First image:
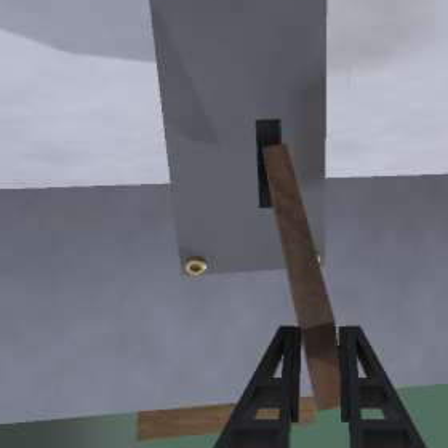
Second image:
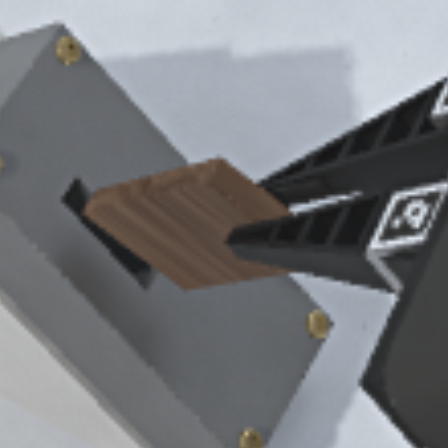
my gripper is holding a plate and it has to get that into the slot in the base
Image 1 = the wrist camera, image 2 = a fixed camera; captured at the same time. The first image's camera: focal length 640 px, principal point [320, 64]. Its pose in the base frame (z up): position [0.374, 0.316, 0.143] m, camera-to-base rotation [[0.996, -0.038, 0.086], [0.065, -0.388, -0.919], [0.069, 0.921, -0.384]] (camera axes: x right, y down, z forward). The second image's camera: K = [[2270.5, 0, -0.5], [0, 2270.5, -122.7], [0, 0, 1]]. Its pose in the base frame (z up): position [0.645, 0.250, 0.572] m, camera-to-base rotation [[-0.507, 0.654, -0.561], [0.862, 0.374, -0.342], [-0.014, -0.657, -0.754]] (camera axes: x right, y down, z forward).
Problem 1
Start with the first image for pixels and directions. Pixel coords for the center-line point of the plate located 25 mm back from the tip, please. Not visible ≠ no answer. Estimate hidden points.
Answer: [296, 249]
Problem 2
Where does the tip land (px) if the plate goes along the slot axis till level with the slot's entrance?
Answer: [279, 162]
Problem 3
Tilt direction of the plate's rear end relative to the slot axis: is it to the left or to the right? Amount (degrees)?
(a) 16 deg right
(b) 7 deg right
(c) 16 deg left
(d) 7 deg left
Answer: b
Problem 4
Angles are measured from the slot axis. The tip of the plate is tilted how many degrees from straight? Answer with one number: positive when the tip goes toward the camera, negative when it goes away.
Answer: +8°
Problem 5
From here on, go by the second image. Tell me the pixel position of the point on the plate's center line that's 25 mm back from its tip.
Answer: [191, 229]
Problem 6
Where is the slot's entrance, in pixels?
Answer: [111, 234]
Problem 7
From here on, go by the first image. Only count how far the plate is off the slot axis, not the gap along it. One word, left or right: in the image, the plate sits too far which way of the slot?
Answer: right
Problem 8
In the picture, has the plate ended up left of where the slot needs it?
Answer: No
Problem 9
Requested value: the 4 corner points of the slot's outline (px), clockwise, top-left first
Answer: [255, 119], [280, 118], [283, 207], [259, 208]
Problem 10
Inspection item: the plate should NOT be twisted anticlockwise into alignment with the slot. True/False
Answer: True
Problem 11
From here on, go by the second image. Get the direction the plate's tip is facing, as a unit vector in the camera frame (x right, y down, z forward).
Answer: [-0.42, 0.24, 0.88]
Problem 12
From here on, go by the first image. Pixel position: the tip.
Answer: [281, 186]
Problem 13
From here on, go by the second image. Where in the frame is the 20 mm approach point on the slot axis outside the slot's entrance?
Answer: [163, 225]
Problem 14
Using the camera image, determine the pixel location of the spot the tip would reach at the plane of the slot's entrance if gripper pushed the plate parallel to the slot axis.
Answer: [107, 245]
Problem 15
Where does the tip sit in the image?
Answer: [140, 240]
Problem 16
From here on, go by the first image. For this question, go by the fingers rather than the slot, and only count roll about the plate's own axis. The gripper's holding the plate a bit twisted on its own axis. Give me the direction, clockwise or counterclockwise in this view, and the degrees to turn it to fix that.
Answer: Clockwise, 5°
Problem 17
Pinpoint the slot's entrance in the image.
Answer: [269, 165]
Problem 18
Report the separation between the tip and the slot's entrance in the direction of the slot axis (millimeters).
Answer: 12.7
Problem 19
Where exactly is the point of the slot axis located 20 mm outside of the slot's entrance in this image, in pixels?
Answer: [271, 203]
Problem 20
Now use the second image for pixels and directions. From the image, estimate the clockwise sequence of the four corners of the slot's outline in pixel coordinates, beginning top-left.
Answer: [76, 176], [162, 268], [147, 292], [60, 199]
